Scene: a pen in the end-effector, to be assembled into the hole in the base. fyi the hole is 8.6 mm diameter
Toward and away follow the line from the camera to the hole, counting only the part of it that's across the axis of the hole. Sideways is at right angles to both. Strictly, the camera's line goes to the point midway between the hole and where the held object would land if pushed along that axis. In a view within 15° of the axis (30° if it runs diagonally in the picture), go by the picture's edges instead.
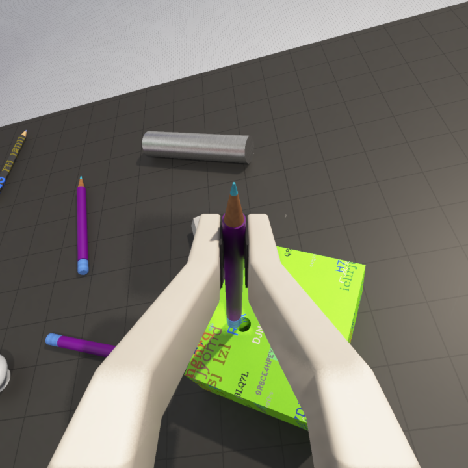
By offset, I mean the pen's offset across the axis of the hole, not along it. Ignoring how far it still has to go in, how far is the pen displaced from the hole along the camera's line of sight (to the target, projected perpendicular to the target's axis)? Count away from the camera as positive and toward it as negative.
+2.6 mm

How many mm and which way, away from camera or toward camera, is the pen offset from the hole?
2.6 mm away from the camera.

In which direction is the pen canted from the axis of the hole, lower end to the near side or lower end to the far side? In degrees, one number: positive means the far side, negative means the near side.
7

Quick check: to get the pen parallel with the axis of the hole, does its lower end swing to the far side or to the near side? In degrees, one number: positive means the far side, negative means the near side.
-7

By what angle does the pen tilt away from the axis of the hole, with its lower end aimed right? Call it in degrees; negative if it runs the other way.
-11

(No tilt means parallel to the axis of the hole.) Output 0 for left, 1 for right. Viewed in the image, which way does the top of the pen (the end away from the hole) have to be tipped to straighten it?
0
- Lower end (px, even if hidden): (233,321)
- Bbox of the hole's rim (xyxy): [235, 317, 250, 332]
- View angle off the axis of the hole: 23 degrees
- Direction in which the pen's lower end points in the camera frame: [0.00, 0.56, 0.83]
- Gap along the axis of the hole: 3.9 mm
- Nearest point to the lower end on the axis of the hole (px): (241,322)
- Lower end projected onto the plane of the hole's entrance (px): (235,324)
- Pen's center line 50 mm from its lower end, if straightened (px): (208,281)
